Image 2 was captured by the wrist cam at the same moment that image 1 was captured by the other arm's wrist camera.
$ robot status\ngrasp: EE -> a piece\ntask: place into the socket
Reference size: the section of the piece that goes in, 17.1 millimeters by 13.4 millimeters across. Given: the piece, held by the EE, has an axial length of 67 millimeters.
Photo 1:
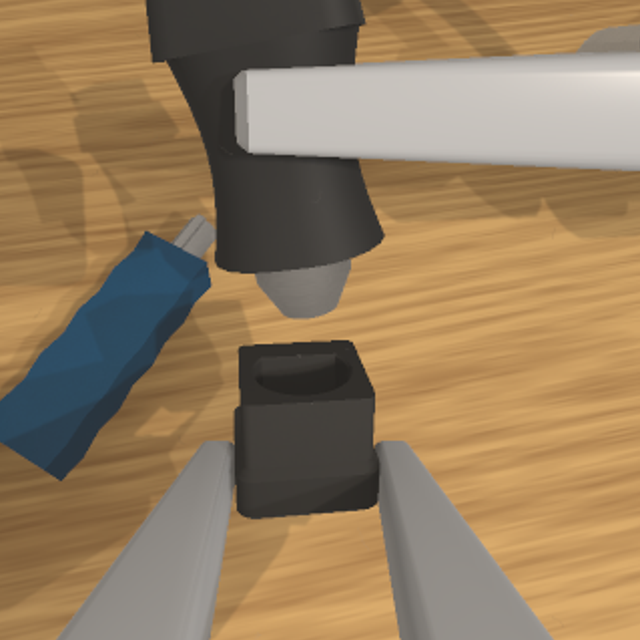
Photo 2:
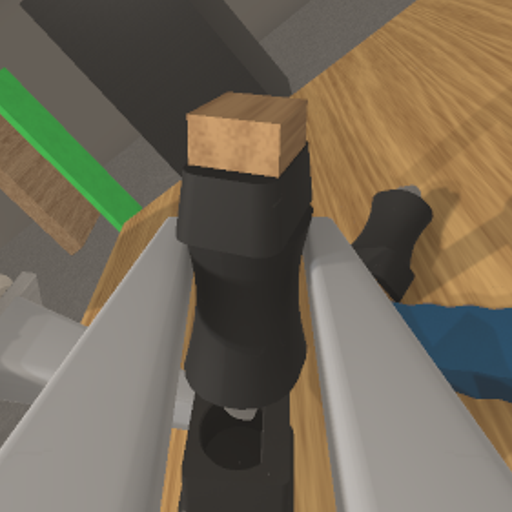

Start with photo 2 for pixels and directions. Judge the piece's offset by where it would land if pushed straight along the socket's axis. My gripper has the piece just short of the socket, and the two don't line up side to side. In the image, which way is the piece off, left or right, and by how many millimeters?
Right, 1.7 mm

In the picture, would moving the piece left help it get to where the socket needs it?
Yes

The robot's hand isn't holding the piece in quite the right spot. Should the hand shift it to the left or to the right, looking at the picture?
It should shift it to the left.

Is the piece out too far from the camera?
No

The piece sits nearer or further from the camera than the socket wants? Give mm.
Nearer, 1.9 mm.

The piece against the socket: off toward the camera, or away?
toward the camera

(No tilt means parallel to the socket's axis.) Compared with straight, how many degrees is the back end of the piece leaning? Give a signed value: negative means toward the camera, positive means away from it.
+10°

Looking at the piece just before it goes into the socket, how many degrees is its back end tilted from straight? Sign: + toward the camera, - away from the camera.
-10°

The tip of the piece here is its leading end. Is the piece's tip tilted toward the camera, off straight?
Yes.

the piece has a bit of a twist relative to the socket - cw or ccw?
cw

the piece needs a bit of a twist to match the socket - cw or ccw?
ccw

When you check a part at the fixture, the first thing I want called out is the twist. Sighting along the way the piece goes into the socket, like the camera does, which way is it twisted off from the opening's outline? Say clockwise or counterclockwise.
clockwise
